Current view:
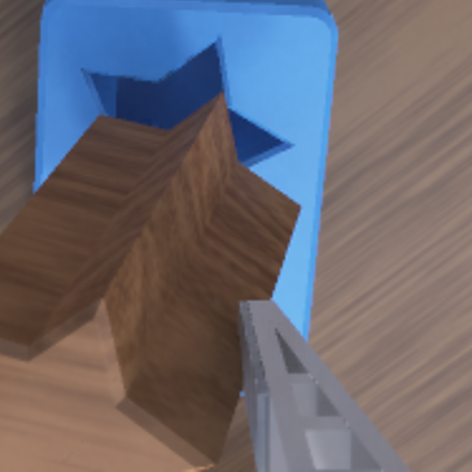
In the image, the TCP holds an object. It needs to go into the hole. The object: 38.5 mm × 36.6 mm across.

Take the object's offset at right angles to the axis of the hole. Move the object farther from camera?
No
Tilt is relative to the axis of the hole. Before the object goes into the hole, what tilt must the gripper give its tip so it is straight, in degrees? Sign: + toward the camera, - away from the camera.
+2.5°
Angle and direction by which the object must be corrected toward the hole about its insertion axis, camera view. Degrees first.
3.2° clockwise
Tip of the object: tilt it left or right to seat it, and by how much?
Left by 17.1°
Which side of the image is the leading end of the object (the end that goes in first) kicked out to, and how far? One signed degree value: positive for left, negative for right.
-17.1°
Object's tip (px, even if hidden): (189, 185)
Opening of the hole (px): (175, 139)
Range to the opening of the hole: 20.8 cm
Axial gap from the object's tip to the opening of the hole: 10.5 mm
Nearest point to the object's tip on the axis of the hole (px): (177, 167)
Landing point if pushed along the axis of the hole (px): (186, 157)
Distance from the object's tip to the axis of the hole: 4.2 mm
